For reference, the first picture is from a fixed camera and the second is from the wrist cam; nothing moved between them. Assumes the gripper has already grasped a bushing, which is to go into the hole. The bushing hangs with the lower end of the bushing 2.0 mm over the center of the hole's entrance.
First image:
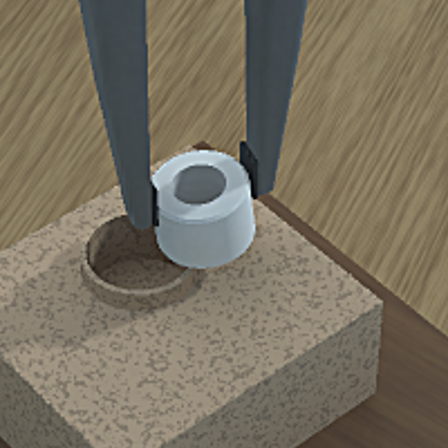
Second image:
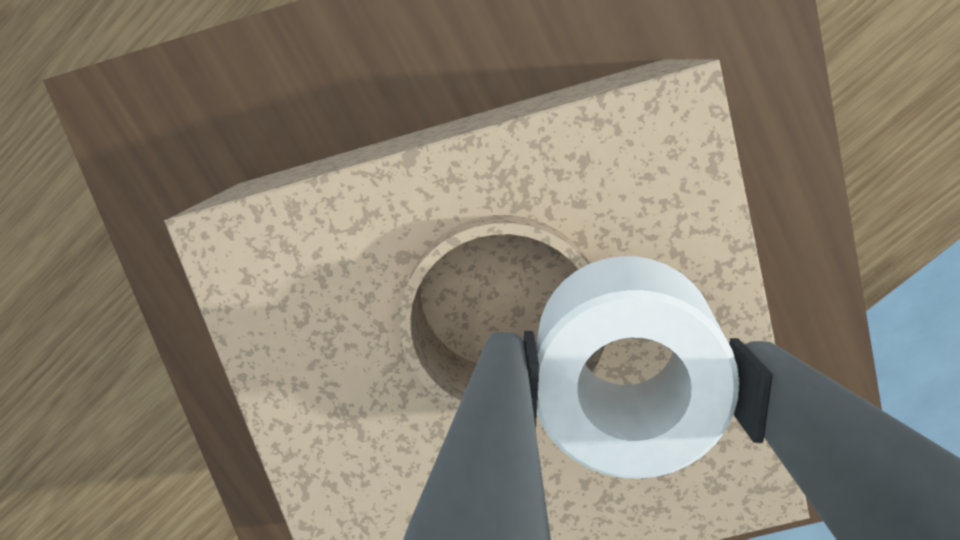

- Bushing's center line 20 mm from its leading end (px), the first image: (199, 191)
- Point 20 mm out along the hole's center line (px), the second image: (505, 363)
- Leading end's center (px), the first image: (205, 231)
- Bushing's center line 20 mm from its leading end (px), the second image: (632, 381)
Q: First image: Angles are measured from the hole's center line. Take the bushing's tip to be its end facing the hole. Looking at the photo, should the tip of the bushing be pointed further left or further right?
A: It should be pointed further left.
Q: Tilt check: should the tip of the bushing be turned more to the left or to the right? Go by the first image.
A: left
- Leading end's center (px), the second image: (625, 340)
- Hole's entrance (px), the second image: (503, 325)
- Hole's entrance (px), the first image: (139, 250)
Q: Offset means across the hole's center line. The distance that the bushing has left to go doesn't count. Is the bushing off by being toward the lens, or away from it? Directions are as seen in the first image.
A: Away from the lens, 7 mm.
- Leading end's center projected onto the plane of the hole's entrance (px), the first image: (205, 235)
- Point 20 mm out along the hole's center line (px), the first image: (138, 209)
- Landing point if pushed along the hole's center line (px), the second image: (623, 337)
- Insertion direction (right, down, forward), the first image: [0.01, 0.72, 0.69]
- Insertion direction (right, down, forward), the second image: [0.01, -0.27, 0.96]
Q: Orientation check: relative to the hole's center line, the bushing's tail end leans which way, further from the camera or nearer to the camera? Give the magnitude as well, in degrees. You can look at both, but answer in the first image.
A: Nearer, 2.3 degrees
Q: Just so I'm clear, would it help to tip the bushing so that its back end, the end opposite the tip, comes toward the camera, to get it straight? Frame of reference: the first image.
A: No
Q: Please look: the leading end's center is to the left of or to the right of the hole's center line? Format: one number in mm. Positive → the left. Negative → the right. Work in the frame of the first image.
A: -23
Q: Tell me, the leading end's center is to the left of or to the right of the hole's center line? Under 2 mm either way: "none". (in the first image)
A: Right
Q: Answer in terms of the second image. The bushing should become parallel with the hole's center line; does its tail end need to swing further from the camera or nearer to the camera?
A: Further
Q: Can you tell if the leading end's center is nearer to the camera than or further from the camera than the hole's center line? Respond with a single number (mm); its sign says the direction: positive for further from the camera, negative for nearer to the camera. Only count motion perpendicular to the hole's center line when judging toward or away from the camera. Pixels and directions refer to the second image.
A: 9
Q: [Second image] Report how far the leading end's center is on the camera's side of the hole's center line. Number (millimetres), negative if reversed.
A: -9
